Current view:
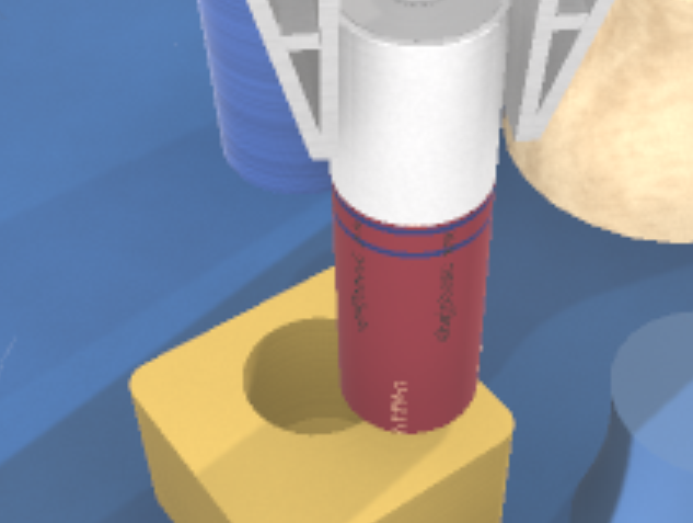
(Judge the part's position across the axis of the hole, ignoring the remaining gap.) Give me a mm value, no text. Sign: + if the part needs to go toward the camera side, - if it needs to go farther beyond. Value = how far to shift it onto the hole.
-3.2
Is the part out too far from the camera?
No
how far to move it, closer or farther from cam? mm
farther, 3.2 mm
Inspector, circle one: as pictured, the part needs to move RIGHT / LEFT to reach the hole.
Left
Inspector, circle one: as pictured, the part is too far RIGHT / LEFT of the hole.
Right
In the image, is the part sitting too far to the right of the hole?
Yes
